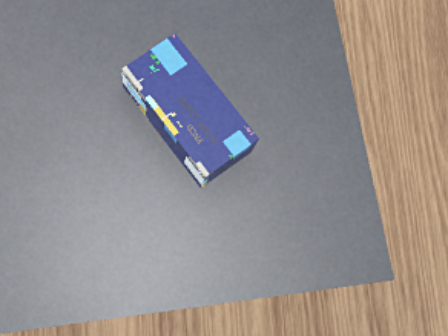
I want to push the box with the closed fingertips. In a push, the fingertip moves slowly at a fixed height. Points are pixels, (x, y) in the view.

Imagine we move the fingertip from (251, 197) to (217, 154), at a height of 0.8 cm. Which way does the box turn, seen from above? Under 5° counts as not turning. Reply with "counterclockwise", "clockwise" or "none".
none
